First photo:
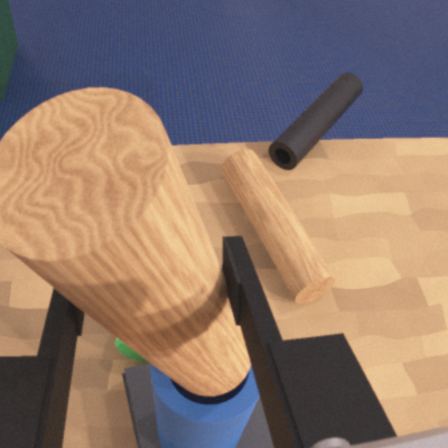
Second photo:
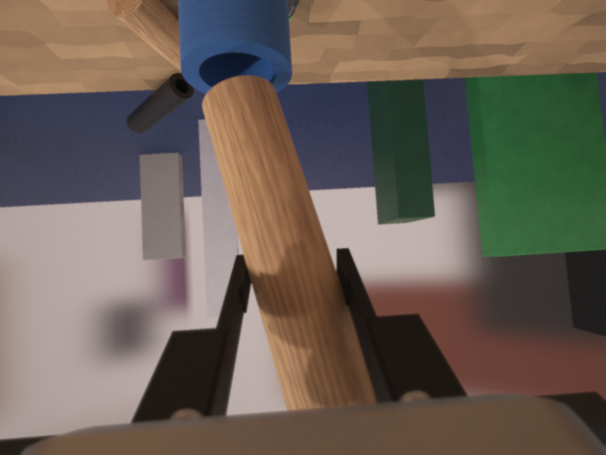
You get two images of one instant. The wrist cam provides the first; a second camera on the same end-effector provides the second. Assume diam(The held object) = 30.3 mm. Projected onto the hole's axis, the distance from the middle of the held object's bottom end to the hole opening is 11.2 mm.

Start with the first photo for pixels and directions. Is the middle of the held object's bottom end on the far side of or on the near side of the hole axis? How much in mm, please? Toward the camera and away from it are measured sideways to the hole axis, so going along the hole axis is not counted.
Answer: 0.1 mm to the far side
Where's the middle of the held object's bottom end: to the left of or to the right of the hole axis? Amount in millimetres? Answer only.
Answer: 0.2 mm left
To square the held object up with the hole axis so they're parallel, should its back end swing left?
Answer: No
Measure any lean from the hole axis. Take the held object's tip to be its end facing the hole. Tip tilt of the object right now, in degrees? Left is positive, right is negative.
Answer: -11.3°
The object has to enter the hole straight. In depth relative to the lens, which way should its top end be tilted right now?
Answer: Away from the lens
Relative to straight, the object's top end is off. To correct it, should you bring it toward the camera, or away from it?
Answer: away
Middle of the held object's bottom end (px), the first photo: (210, 354)
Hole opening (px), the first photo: (208, 366)
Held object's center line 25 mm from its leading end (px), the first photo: (197, 337)
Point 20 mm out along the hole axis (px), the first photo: (212, 345)
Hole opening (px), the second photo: (238, 75)
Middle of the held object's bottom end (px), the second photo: (240, 102)
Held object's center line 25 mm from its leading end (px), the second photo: (257, 156)
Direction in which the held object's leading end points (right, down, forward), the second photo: [-0.30, -0.93, 0.20]
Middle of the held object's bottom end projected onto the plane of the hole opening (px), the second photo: (238, 75)
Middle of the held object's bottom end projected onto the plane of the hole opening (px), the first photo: (208, 366)
